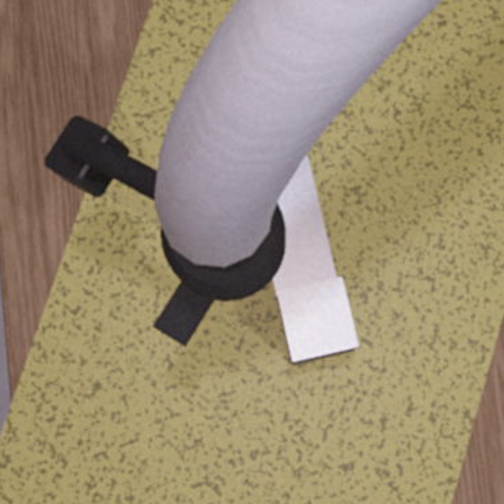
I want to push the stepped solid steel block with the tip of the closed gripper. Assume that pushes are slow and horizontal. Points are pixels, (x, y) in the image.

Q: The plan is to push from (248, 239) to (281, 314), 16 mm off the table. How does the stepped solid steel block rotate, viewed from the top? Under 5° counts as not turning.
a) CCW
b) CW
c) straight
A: a
